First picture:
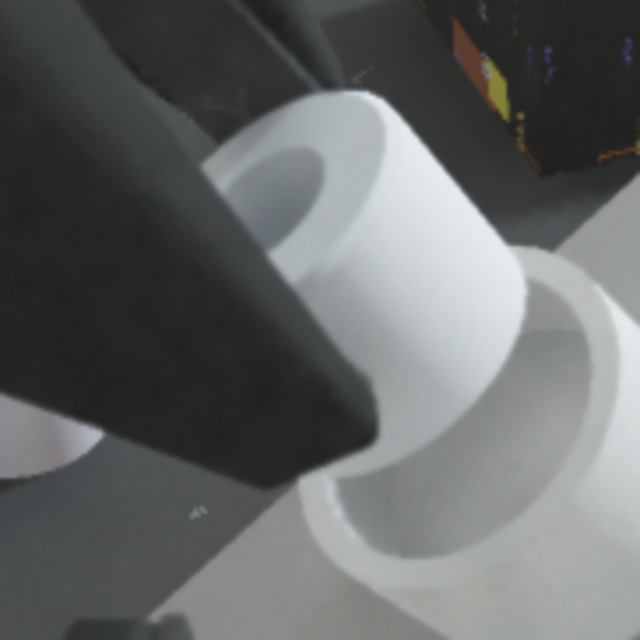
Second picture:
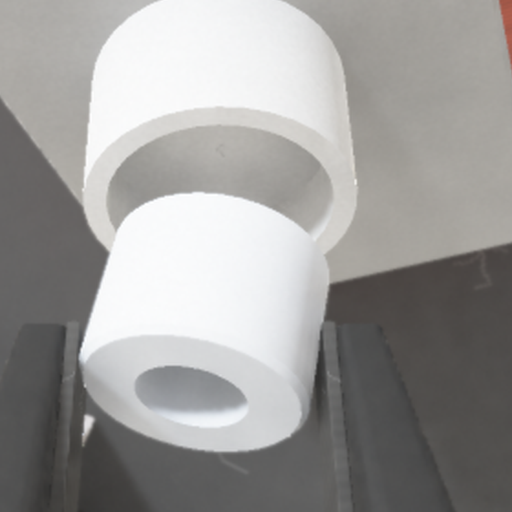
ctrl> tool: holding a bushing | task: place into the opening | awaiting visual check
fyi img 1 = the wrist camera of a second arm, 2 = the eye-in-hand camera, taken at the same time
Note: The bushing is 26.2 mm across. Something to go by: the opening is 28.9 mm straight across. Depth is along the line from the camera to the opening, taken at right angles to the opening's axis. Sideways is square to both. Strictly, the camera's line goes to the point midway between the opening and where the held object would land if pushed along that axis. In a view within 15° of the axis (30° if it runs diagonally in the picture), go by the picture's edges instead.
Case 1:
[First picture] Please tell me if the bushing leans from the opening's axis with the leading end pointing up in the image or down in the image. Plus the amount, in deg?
6° down
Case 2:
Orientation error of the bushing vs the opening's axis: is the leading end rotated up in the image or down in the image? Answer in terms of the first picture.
Down
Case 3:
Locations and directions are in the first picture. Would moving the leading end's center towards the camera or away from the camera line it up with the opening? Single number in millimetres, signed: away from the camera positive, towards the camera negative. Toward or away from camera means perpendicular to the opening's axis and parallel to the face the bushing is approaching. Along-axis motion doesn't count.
0.6
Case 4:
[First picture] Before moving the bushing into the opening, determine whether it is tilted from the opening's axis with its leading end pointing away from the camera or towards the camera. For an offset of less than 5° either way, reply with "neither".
Towards
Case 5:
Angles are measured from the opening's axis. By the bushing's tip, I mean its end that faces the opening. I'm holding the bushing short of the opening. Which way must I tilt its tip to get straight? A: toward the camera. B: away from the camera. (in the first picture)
B
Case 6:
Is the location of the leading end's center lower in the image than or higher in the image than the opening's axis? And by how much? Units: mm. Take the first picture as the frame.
0.9 mm higher
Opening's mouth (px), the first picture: (453, 413)
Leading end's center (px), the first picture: (396, 353)
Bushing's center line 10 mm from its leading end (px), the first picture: (325, 277)
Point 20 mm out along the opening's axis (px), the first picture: (318, 302)
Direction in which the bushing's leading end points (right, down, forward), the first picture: [0.48, 0.52, 0.71]
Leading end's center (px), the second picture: (220, 267)
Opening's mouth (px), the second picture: (220, 206)
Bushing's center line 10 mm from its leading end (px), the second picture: (205, 335)
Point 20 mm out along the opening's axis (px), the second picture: (221, 338)
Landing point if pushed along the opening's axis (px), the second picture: (219, 201)
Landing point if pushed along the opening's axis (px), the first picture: (463, 408)
